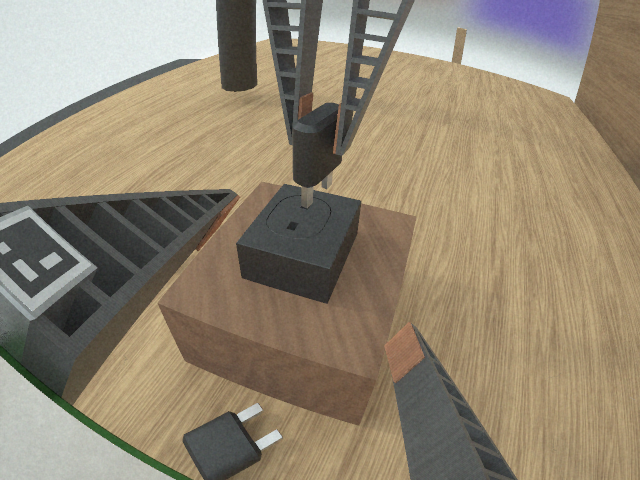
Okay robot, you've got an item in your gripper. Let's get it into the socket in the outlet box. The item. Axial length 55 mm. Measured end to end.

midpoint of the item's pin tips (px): [317, 195]
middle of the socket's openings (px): [299, 215]
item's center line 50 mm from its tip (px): [320, 121]
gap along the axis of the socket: 9 mm
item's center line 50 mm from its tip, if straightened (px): [320, 118]
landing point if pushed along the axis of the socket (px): [316, 207]

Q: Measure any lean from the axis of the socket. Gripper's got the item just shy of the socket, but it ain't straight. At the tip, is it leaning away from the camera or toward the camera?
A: Away

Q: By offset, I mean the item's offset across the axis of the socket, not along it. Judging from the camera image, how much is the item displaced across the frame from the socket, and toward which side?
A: 10 mm toward the right

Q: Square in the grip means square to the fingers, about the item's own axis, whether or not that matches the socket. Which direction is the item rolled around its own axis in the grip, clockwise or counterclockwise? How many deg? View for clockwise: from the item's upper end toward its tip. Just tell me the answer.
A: clockwise, 13°

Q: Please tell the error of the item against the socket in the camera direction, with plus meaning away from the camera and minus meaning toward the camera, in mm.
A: +9 mm

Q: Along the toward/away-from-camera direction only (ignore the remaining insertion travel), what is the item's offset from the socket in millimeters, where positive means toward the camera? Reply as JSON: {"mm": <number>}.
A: {"mm": -9}

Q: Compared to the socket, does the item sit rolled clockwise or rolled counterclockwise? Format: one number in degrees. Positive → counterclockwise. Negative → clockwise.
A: -13

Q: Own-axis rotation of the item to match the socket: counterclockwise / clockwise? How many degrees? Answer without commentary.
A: counterclockwise, 13°
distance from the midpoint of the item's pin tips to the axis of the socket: 14 mm
